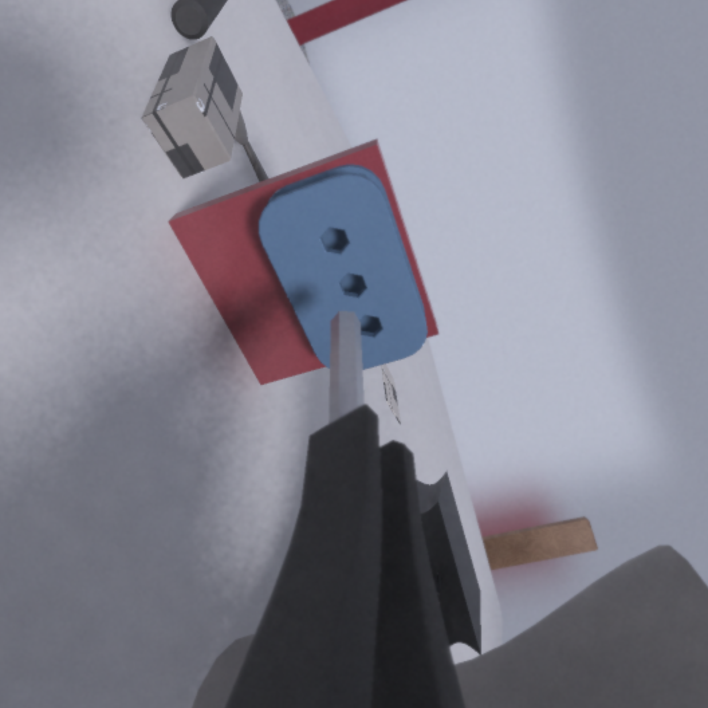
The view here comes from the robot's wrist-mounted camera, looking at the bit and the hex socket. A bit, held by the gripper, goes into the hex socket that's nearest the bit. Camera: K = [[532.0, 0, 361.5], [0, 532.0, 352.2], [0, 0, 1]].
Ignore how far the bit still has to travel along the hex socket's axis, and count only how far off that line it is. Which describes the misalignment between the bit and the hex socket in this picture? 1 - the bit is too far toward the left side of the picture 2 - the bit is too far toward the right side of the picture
1
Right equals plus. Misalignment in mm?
-1.0 mm
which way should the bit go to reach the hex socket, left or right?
right
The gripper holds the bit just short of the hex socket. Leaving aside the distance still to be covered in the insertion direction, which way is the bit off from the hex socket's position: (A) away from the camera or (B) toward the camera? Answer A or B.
B
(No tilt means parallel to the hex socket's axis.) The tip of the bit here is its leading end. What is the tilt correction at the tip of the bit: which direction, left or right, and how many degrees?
Right, 4°
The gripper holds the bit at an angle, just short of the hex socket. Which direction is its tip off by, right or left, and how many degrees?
Left, 4 degrees
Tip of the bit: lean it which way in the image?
Right
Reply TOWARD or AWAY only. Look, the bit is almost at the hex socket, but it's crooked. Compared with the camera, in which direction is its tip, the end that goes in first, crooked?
TOWARD
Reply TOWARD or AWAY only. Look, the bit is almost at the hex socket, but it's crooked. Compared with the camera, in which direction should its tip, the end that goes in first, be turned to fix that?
AWAY
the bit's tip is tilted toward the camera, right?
yes
